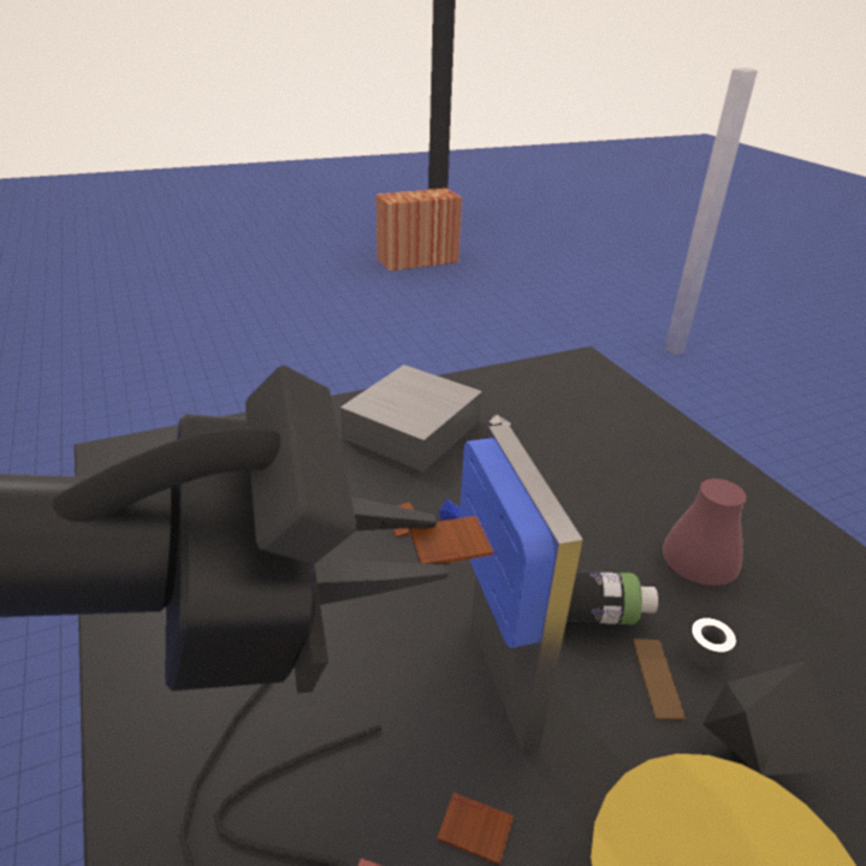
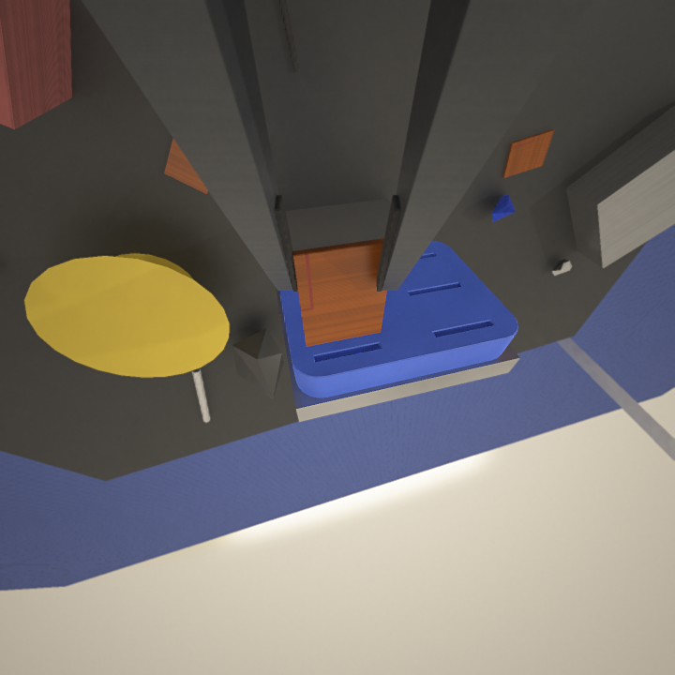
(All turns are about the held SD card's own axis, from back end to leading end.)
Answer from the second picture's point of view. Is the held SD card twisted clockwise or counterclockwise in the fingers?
counterclockwise
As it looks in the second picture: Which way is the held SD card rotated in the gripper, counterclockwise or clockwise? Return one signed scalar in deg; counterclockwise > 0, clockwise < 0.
14
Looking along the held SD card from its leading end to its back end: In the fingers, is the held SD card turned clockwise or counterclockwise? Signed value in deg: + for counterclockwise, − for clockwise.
-14
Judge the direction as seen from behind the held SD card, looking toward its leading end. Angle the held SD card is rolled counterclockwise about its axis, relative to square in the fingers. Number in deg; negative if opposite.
14
